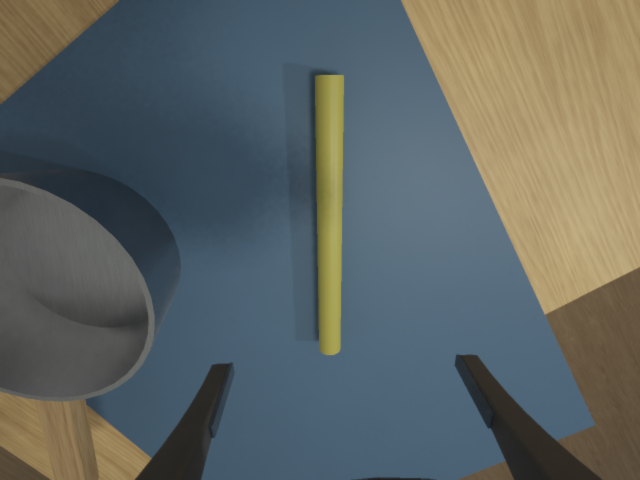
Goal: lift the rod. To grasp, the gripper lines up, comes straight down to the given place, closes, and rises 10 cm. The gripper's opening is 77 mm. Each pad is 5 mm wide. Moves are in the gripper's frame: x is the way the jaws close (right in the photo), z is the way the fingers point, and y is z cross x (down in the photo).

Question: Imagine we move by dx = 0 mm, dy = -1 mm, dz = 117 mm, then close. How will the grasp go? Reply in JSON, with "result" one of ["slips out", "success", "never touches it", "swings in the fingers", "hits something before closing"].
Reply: {"result": "never touches it"}

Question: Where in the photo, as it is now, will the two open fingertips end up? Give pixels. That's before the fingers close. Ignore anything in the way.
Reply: (273, 240) and (389, 235)

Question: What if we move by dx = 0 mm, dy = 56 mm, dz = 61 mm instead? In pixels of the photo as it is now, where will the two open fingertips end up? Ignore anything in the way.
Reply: (270, 366) and (403, 361)
